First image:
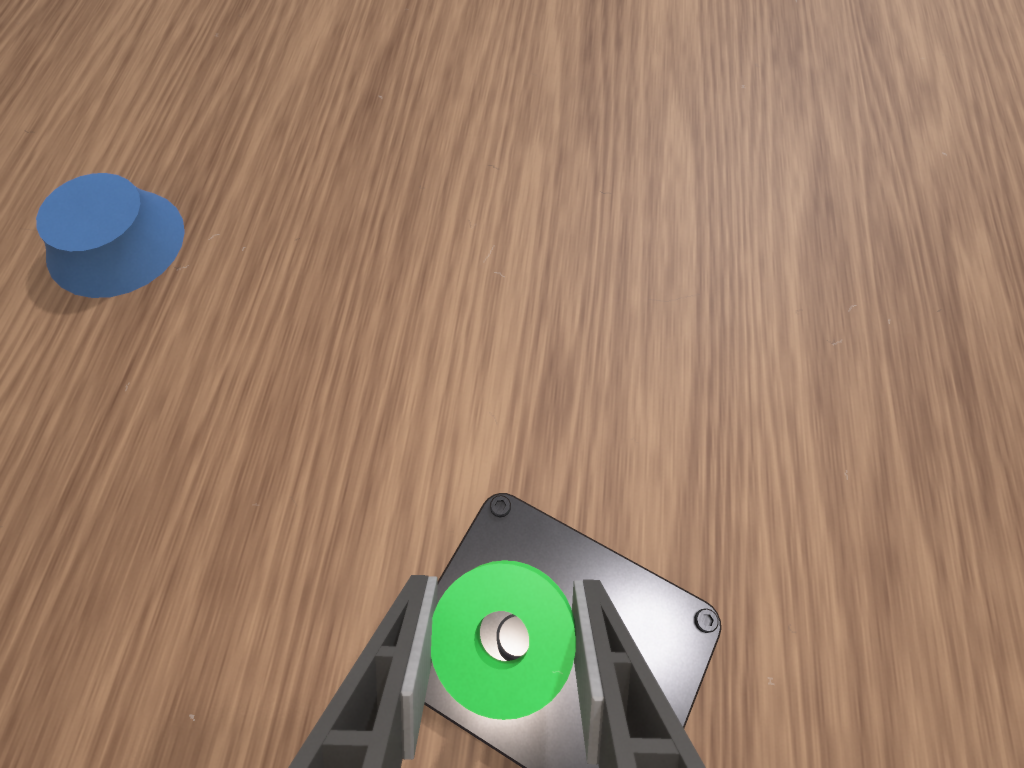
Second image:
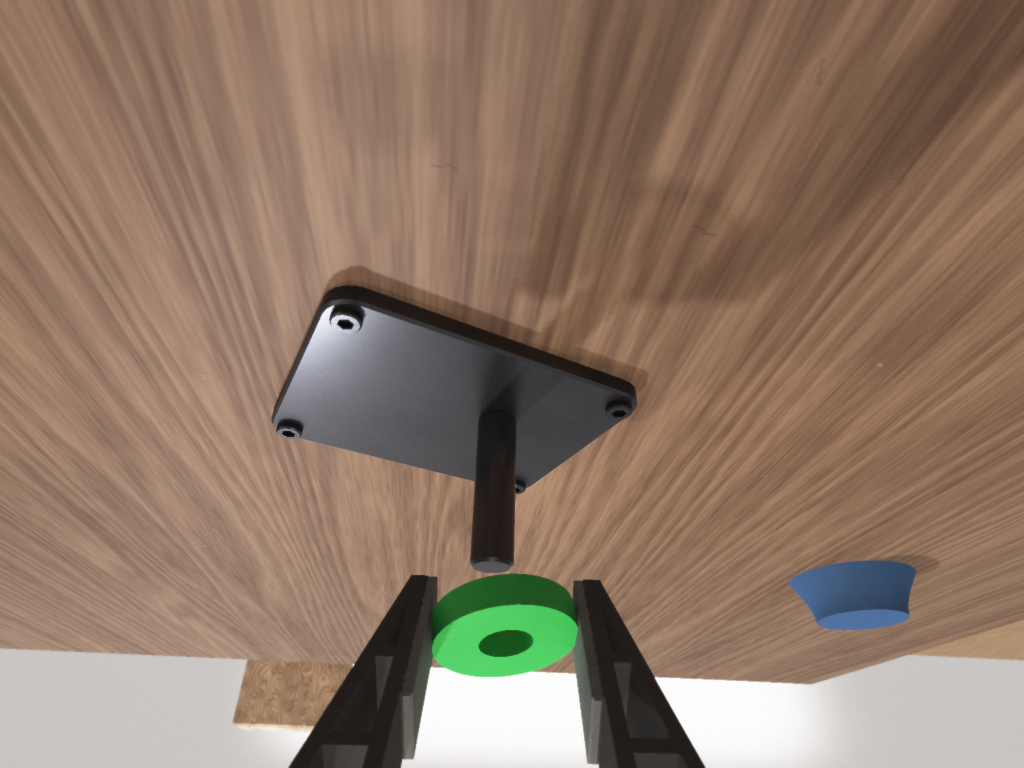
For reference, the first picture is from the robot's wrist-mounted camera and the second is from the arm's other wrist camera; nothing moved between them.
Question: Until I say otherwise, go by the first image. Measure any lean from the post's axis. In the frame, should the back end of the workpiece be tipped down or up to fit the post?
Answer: up

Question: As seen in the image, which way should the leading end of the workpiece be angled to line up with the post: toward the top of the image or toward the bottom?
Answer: bottom

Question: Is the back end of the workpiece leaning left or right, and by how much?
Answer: Left, 8°

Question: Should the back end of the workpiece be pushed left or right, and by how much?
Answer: Right, 8°

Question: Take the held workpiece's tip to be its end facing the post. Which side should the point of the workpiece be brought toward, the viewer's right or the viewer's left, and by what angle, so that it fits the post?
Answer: The viewer's left, 8°

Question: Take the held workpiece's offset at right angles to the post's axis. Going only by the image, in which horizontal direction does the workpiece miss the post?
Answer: Leftward

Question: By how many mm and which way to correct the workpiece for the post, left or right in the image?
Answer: 2.8 mm right
